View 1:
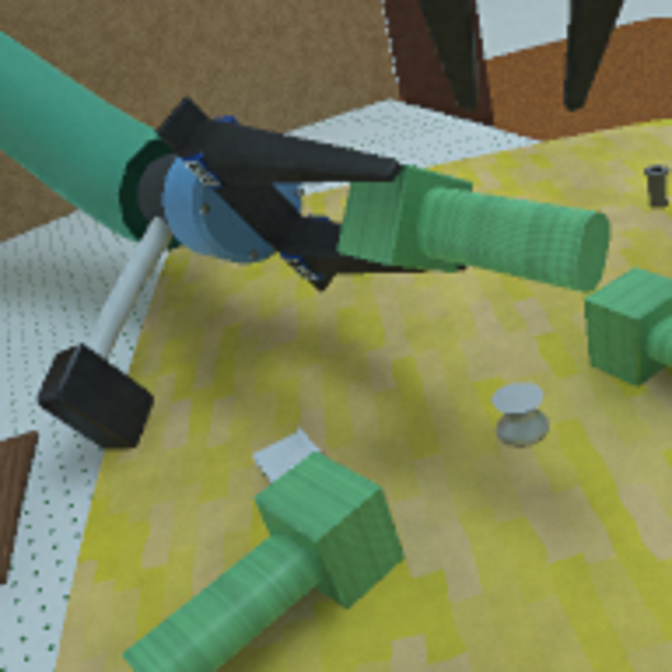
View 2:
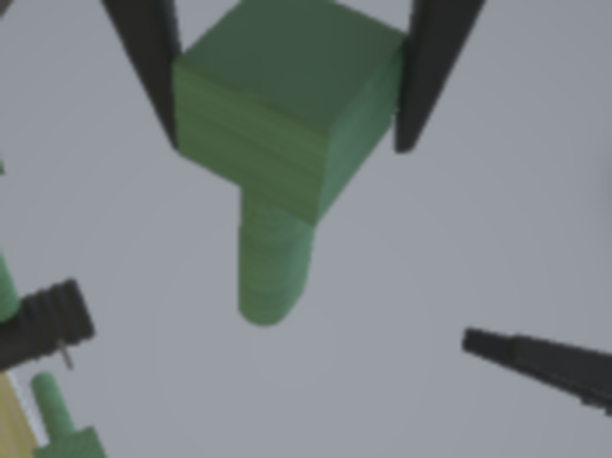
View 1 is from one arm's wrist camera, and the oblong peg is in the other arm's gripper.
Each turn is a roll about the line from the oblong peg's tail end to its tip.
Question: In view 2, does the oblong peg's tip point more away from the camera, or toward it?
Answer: away
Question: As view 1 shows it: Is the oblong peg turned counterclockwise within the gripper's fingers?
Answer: yes
